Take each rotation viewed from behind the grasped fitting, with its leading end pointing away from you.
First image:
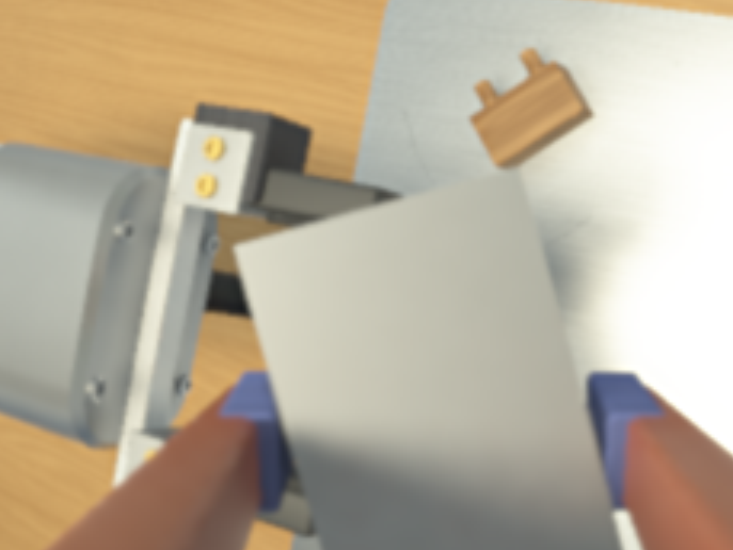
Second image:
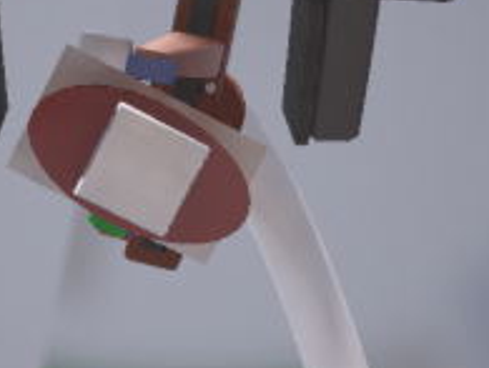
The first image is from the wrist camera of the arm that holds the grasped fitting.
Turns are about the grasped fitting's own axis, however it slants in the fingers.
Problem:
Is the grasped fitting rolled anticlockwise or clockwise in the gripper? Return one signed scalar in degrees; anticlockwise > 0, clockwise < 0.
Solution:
16
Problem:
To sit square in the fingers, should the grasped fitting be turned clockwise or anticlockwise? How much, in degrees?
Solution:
16° clockwise
